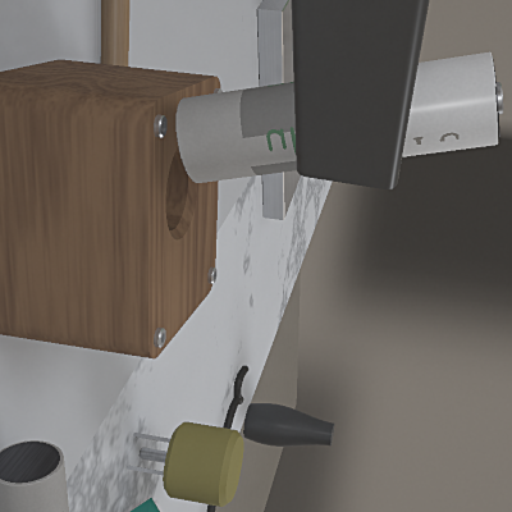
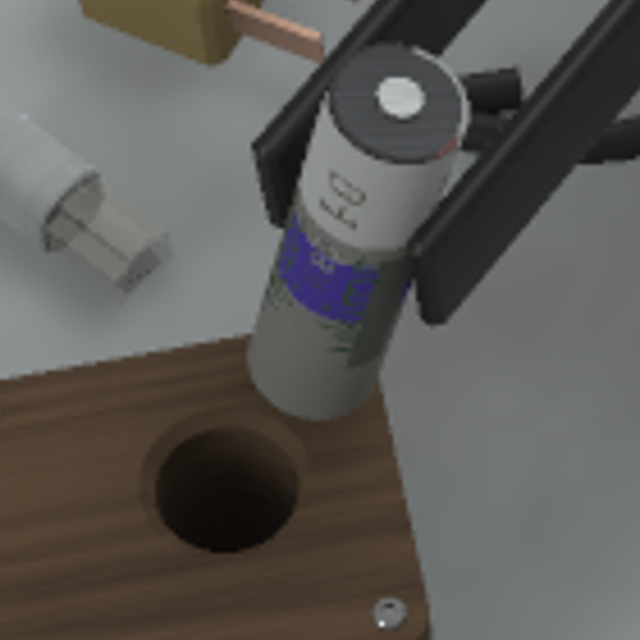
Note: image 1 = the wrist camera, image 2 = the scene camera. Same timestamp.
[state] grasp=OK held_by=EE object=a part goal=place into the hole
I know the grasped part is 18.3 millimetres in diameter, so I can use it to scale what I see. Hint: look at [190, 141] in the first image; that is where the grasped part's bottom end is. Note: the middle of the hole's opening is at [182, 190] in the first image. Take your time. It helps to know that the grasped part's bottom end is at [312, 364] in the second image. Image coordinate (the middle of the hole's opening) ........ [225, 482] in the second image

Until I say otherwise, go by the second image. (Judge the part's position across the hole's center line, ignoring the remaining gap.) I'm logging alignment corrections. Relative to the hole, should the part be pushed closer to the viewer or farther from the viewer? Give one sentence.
It should be pushed closer to the viewer.

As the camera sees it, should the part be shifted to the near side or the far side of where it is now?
the near side

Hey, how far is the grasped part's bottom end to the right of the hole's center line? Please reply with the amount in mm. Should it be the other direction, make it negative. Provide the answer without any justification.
14.5

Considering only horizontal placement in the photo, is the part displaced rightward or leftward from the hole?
It's displaced rightward.

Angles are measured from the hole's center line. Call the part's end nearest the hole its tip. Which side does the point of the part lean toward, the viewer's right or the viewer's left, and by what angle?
The viewer's left, 14°
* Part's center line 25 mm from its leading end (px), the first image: [302, 125]
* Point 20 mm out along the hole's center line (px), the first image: [263, 200]
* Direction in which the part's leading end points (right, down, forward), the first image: [-0.98, 0.09, 0.19]
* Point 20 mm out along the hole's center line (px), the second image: [211, 410]
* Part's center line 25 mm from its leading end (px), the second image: [343, 269]
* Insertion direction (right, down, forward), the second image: [-0.02, 0.43, 0.90]
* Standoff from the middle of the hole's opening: 5.7 mm
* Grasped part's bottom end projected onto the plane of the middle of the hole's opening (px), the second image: [315, 385]
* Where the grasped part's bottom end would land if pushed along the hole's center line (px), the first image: [165, 138]

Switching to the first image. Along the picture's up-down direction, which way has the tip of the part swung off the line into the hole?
Downward
